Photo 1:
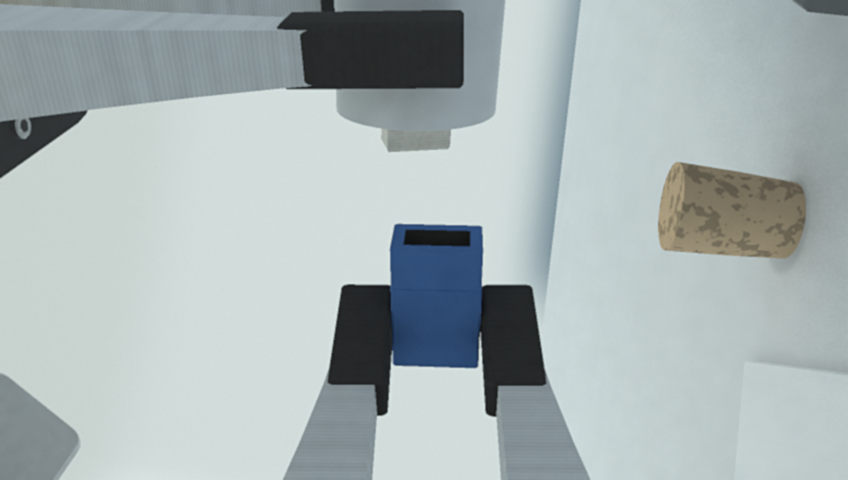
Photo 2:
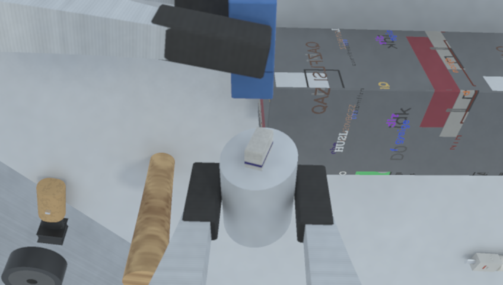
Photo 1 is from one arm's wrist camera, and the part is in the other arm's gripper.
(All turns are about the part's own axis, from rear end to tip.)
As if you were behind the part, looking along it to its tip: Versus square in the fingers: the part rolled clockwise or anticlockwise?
Anticlockwise
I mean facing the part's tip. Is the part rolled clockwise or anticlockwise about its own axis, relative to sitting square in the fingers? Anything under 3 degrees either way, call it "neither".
Clockwise
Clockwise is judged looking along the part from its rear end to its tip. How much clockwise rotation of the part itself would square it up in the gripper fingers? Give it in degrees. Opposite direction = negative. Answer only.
17
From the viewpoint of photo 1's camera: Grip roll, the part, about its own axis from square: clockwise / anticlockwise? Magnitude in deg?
17 degrees anticlockwise
